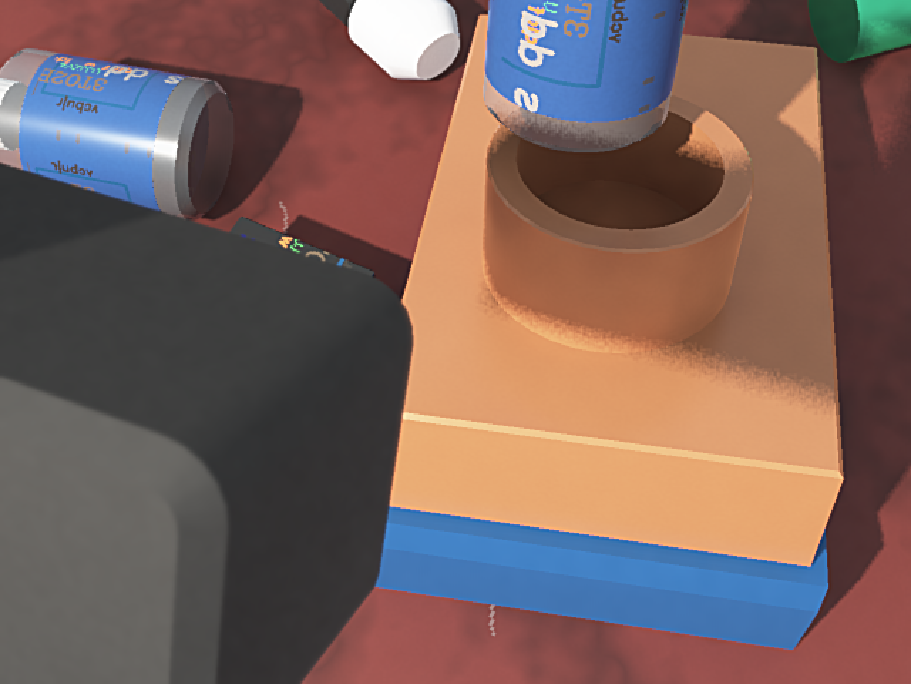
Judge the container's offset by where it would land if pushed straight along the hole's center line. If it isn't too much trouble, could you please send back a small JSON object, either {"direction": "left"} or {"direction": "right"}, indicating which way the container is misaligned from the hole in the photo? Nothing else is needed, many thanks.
{"direction": "left"}
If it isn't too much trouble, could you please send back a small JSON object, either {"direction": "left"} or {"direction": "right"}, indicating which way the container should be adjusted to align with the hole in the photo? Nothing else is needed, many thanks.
{"direction": "right"}
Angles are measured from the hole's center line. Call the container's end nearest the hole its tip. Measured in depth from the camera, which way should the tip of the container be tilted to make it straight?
Away from the camera
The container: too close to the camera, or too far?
Too far
